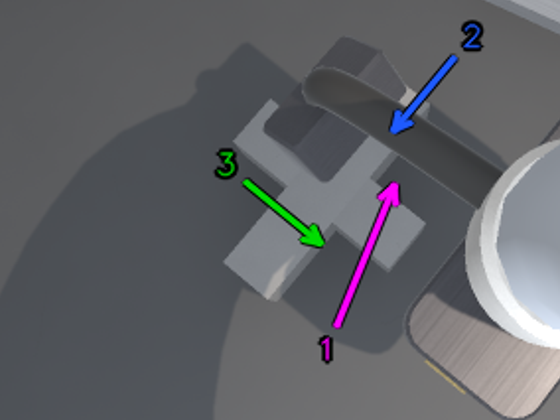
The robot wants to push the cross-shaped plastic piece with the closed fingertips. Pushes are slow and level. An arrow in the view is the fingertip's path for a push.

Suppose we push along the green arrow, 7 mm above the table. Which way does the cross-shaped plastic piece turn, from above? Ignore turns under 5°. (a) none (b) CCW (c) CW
b
